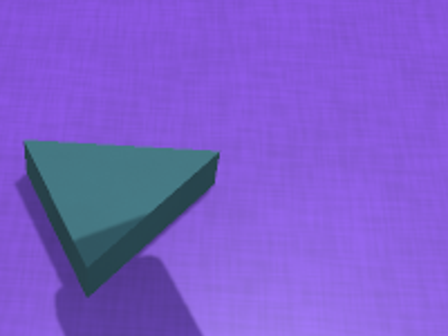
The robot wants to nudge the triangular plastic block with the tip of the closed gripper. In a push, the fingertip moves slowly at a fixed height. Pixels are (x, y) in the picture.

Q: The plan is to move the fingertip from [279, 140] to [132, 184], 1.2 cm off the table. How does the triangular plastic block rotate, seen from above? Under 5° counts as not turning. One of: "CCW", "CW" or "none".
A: none
